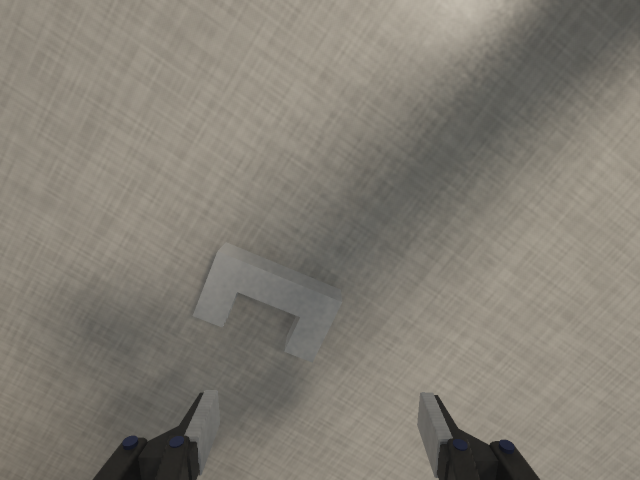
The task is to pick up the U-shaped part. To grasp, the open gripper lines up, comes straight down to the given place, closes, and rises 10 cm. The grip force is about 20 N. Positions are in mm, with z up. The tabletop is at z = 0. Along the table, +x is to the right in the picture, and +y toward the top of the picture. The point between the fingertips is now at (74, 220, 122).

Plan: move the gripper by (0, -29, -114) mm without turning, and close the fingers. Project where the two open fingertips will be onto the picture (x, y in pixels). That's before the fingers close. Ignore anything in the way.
(264, 331) and (376, 332)

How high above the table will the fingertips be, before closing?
8 mm

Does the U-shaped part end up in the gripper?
Yes.

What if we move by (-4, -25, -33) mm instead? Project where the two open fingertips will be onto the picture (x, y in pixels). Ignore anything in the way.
(231, 403) and (390, 405)

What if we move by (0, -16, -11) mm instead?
(228, 421) and (409, 423)

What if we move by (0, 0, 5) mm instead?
(215, 415) and (421, 417)

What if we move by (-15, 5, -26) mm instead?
(201, 358) and (373, 360)

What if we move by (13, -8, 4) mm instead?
(249, 431) and (450, 433)

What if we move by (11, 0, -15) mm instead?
(252, 383) and (434, 385)

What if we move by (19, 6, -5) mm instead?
(268, 386) and (464, 388)

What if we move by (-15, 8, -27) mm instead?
(201, 352) and (373, 354)
